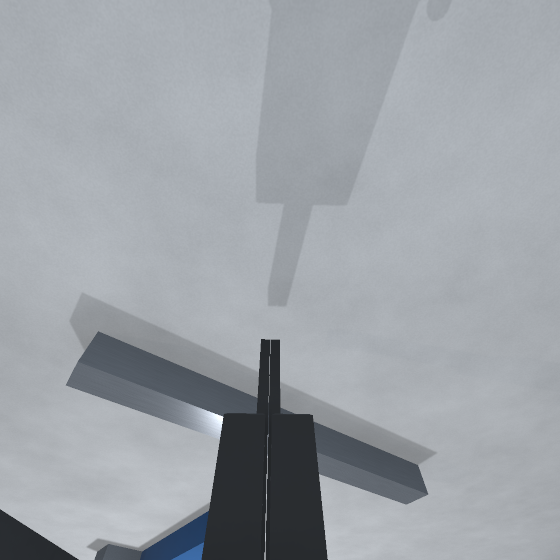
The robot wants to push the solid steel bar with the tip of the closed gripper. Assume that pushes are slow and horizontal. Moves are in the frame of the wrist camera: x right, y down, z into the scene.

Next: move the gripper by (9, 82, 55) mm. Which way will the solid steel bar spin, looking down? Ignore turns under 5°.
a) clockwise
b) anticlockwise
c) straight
c

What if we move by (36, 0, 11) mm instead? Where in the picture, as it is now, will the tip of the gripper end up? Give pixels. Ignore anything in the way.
(345, 342)

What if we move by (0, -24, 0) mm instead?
(270, 294)
